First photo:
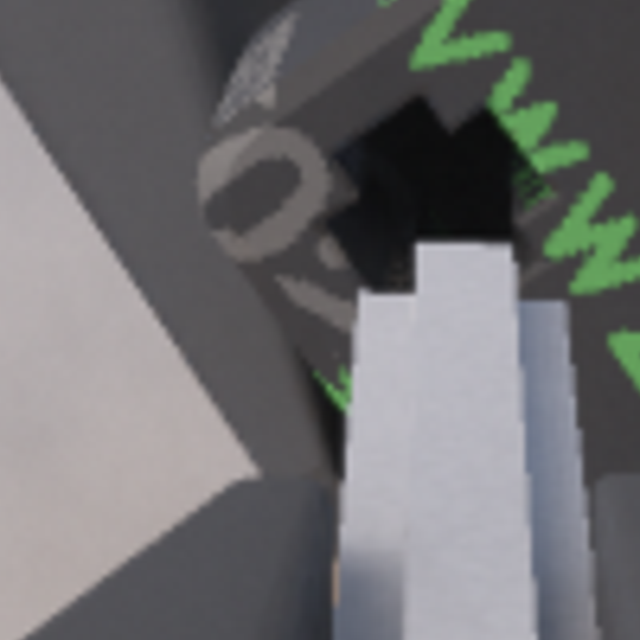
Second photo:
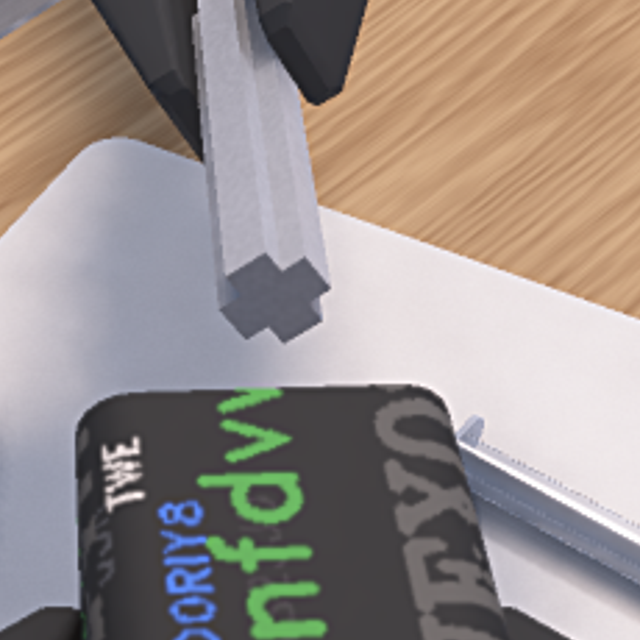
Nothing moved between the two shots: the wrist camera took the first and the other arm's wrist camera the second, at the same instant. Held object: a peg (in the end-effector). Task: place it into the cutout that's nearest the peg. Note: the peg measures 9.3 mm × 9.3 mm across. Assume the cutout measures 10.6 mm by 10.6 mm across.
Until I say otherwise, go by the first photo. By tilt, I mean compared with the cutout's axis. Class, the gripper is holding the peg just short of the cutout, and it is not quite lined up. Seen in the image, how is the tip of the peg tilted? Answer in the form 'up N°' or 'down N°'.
up 5°
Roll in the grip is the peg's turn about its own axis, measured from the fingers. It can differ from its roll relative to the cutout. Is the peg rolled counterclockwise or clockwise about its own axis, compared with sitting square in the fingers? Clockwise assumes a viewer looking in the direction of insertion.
clockwise
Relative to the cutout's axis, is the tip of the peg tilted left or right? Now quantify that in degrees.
0°
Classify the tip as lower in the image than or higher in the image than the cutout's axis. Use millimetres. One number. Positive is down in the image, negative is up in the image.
2.2
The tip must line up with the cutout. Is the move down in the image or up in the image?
up
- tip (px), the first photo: (459, 342)
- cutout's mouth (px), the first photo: (437, 209)
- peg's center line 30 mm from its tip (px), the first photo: (461, 577)
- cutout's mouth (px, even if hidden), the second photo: (307, 463)
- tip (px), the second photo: (274, 299)
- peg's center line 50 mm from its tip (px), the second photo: (238, 18)
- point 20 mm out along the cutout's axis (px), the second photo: (275, 294)
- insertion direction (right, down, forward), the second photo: [0.13, 0.81, -0.57]
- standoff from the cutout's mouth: 22.2 mm
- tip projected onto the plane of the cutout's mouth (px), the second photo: (309, 483)
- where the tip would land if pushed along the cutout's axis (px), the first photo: (458, 252)
